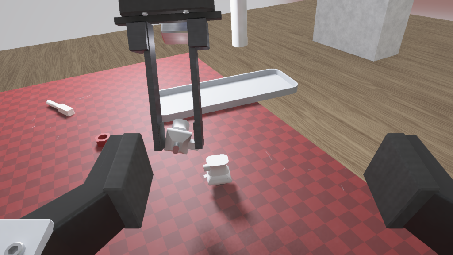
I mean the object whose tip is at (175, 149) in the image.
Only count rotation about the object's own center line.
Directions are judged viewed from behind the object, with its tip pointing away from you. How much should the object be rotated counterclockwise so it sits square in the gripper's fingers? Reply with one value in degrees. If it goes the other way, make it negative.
-17
